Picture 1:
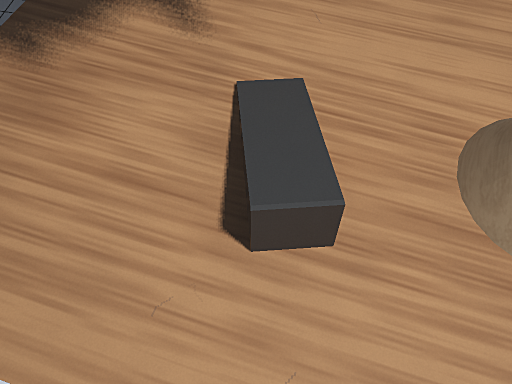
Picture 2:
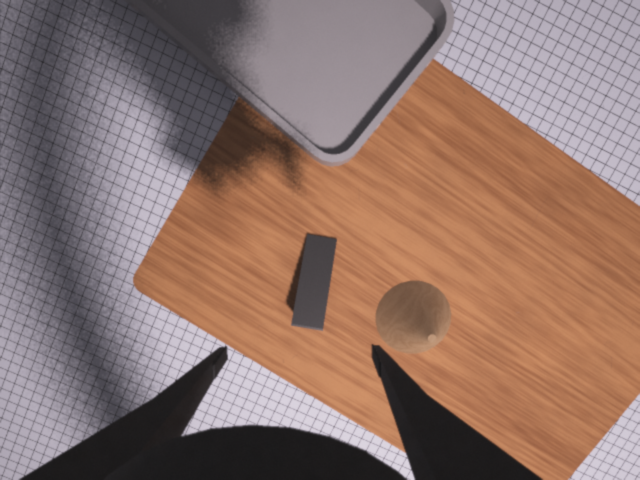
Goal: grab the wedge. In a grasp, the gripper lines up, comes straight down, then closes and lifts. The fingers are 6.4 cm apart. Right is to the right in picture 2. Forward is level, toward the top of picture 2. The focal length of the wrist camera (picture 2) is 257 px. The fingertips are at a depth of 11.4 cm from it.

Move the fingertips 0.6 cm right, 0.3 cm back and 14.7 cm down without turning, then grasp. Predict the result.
It's held firmly, and lifts cleanly.

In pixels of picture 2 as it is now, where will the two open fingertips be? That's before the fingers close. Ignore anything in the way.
[285, 277] and [348, 276]

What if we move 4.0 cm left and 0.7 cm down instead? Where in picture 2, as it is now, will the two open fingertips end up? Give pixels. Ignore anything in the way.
[149, 344] and [284, 342]

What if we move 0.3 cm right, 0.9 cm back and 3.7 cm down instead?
[256, 333] and [363, 331]
